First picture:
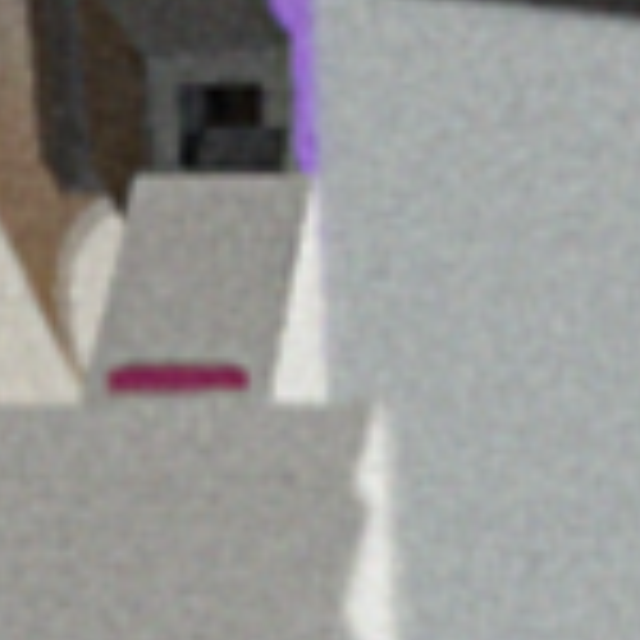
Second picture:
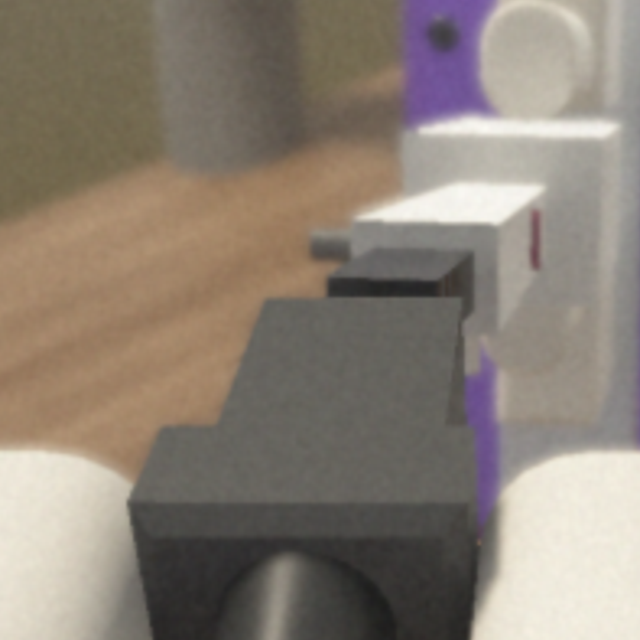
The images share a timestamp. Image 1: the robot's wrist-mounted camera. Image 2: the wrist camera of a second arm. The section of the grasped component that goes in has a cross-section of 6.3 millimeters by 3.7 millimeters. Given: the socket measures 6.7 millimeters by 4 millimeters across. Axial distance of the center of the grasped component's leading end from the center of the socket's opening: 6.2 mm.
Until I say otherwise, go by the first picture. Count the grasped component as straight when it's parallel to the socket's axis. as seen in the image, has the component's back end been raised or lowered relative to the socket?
it's been raised.
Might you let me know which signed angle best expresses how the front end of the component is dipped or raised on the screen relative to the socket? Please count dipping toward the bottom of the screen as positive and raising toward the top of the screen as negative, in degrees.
+4.5°
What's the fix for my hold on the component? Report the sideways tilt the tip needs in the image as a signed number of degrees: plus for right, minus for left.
-15.5°
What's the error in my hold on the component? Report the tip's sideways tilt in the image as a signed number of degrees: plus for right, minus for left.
15.5°
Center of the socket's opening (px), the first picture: (223, 159)
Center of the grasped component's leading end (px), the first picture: (254, 202)
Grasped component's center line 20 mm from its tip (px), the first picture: (226, 335)
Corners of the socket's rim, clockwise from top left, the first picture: (175, 84), (263, 78), (270, 232), (185, 239)
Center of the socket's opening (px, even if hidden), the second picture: (369, 361)
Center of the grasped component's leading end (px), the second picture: (381, 311)
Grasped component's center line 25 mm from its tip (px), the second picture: (448, 261)
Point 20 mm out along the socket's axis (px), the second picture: (402, 219)
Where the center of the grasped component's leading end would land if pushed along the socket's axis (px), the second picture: (370, 360)
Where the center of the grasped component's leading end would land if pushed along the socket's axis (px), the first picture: (223, 158)
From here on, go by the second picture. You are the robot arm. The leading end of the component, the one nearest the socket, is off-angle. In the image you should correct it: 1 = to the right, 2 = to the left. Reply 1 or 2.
1
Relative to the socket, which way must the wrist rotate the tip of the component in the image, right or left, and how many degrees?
Right, 8.4 degrees
